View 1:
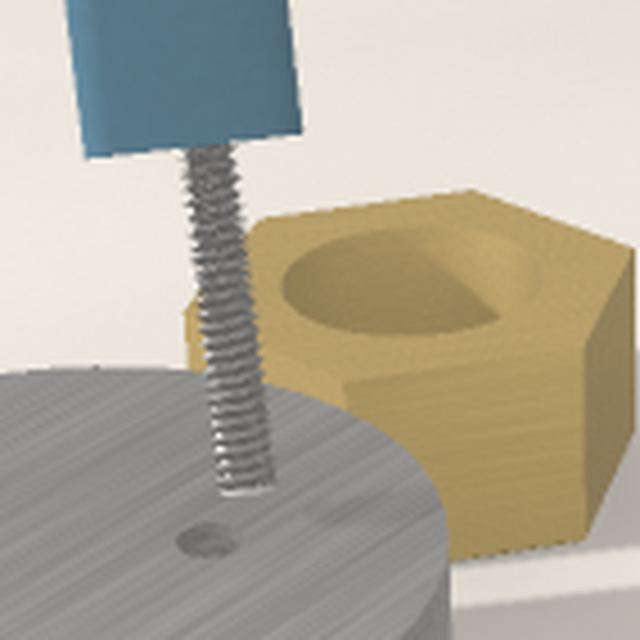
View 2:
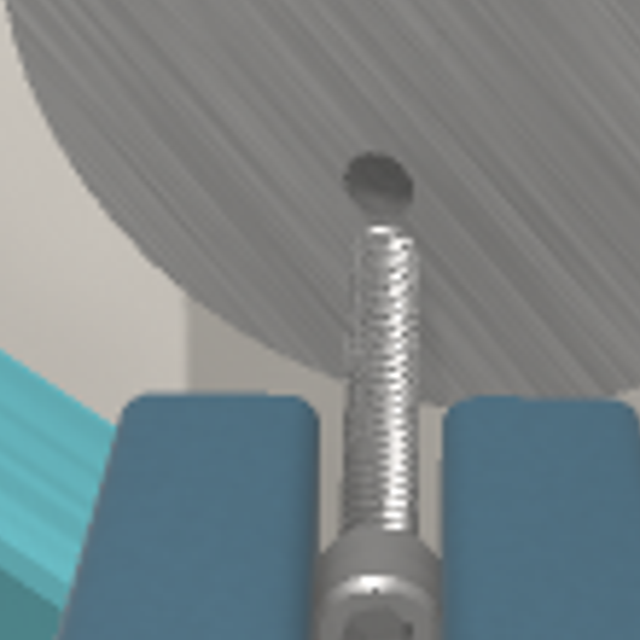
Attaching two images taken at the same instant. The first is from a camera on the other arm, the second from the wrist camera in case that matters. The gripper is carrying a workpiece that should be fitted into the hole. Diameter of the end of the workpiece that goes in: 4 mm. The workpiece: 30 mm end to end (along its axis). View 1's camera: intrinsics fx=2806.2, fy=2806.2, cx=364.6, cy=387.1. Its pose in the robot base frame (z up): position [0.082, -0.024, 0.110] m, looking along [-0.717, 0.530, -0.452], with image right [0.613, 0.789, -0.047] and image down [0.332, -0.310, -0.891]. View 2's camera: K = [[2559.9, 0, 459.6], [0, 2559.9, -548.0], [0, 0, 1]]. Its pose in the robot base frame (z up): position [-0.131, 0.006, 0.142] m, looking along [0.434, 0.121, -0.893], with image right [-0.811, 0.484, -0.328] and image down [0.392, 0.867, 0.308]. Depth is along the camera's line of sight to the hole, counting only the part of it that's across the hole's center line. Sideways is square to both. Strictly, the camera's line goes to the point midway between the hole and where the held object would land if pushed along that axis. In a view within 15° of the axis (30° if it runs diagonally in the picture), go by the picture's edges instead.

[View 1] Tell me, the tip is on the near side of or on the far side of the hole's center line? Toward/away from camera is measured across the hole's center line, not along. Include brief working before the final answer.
View 1: tip at [248, 491], hole at [211, 540]
View 2: tip at [384, 252], hole at [379, 185]
Let g be the gap along the axis, d the offset away from view 1's camera, and s the offset to the right in view 1
s ≈ 2.6 mm
In view 1 it looks 2.8 mm out along the axis: 0.87 g + 0.5 d = 2.8
In view 2 it looks 2.3 mm across the axis (right is positive): 0.91 d + 0.42 s = 2.3
Solving: g = 2.5 mm, d = 1.3 mm
Answer: Far side
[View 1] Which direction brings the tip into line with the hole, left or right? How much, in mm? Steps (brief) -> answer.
Tip at [248, 491], hole at [211, 540]
Gap along the axis ≈ 2.5 mm
Pushed straight in, it lands at [251, 526]
Its miss has a component of 41.2 px right
Scale that way ≈ 16.02 px/mm
Offset = 41.2 / 16.02 = 2.6 mm
Answer: Left, 2.6 mm
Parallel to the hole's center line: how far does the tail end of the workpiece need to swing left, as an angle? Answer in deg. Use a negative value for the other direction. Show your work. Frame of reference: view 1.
Tip at [248, 491]
20 mm back along its center line: [210, 172]
If it were straight, that would be at [226, 196]
The difference has a component of 13.6 px left
At about 16.6 px/mm, that's 13.6 / 16.6 = 0.8 mm
Its tail end leans asin(0.8 / 20) = 2° that way, so its tip points right
Answer: -2
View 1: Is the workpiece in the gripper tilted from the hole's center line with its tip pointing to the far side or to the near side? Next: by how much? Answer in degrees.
Near side, 20°
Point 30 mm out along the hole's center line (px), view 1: [173, 87]
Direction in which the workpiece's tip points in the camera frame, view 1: [0.11, 0.99, 0.12]
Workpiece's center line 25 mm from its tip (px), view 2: [378, 561]
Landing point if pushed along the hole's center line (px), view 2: [399, 227]
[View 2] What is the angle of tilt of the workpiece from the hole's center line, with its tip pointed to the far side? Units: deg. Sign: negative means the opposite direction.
+11
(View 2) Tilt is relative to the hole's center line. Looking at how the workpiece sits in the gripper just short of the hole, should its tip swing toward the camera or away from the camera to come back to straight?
Its tip should swing 11° toward the camera.
